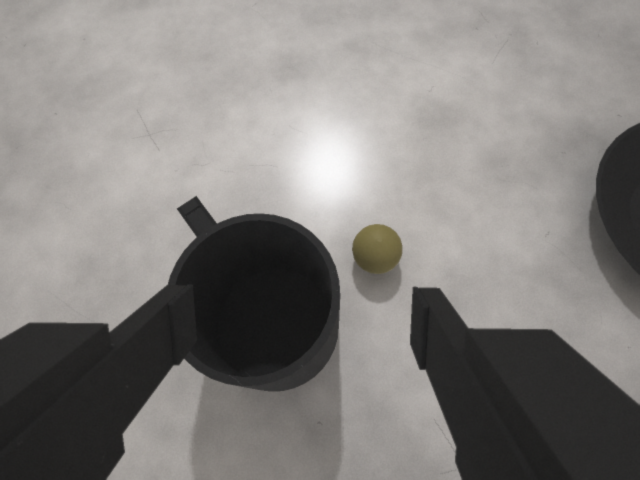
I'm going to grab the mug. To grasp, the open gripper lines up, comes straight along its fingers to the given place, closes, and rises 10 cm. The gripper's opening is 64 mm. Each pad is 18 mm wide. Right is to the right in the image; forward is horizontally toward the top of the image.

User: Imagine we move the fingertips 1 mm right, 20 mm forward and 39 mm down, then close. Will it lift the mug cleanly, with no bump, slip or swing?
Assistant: No.

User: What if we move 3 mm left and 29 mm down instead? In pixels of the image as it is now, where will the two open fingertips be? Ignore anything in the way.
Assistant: [213, 329] and [389, 331]

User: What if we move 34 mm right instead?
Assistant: [309, 311] and [529, 314]

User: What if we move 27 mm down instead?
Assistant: [219, 328] and [397, 330]

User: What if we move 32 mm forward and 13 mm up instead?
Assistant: [193, 197] and [409, 197]
